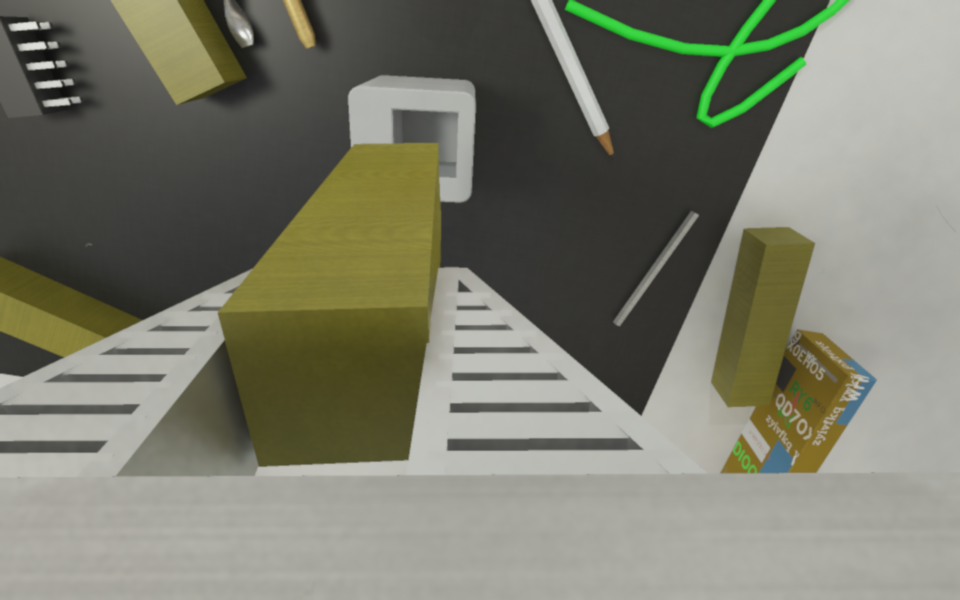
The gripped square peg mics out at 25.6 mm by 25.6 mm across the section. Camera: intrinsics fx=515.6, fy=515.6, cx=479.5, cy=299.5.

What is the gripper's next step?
Swing the gripped square peg's rear end 3° left, pivoting on its leading end. Turn it 3° clockwise, as seen from its rear end. Move the gripped square peg 3.9 mm right and 2.2 mm up in the image. Then slide it straight in.
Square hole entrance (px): (425, 144)
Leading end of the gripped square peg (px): (399, 184)
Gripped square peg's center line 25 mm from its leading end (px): (392, 208)
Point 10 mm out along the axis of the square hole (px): (423, 149)
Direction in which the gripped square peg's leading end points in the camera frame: [-0.06, -0.46, 0.89]
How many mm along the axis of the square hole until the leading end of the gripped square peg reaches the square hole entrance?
Hard to tell when looking along the axis: probably 37 to 60 mm. A side view would settle it.
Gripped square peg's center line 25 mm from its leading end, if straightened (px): (388, 208)
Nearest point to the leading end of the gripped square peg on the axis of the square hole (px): (411, 177)
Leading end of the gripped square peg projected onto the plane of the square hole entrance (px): (415, 150)
